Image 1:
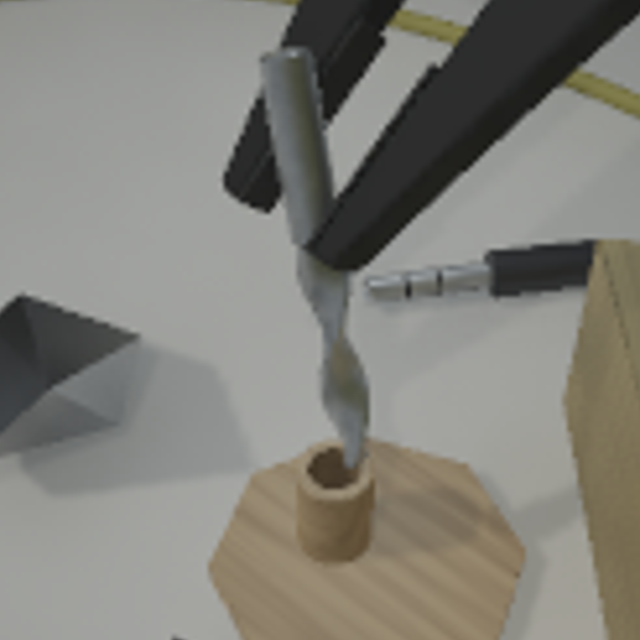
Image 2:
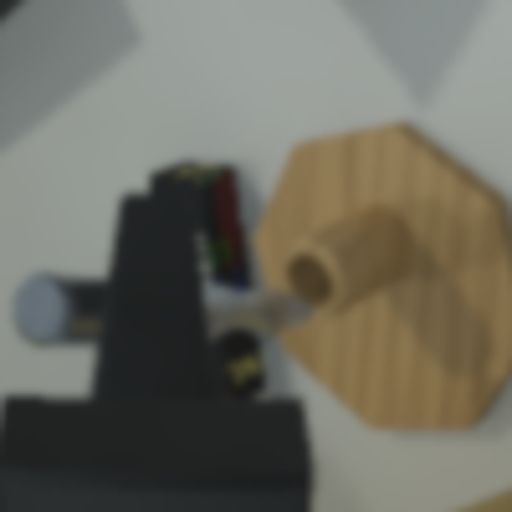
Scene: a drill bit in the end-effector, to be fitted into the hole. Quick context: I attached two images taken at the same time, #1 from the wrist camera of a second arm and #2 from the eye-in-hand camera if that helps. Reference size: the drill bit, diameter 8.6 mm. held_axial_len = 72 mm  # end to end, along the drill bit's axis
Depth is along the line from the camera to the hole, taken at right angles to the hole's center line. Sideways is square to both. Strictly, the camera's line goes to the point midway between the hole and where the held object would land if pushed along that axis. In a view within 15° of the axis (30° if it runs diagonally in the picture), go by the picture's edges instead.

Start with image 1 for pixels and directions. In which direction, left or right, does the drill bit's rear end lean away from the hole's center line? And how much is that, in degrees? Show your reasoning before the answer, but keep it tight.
Leading end at [355, 457]
50 mm back along its center line: [306, 180]
If it were straight, that would be at [361, 242]
The difference has a component of 57.7 px left
At about 6.59 px/mm, that's 57.7 / 6.59 = 8.8 mm
Its rear end leans asin(8.8 / 50) = 10° that way, so its leading end points right
Answer: left, 10°
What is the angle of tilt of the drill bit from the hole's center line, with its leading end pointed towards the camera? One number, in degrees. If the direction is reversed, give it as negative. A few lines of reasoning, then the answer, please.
If it were straight, the drill bit would be seen about 39° from end-on
It's seen about 66° from end-on
Its rear end leans 66 - 39 = 27° farther from the camera, so its leading end points closer to the camera
Answer: 27
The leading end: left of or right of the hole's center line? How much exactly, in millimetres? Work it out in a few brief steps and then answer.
Leading end at [355, 457], hole at [334, 468]
Gap along the axis ≈ 5.7 mm
Pushed straight in, it lands at [355, 477]
Its miss has a component of 20.8 px right
Scale that way ≈ 5.59 px/mm
Offset = 20.8 / 5.59 = 3.7 mm
Answer: right, 3.7 mm
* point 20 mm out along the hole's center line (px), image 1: [335, 394]
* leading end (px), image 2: [290, 316]
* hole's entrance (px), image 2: [309, 280]
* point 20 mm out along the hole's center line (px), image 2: [225, 321]
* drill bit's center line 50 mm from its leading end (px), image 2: [135, 313]
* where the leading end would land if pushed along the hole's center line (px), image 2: [313, 304]
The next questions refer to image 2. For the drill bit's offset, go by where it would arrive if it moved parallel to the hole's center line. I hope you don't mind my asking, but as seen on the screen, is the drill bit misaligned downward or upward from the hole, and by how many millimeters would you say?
Downward, 3.8 mm
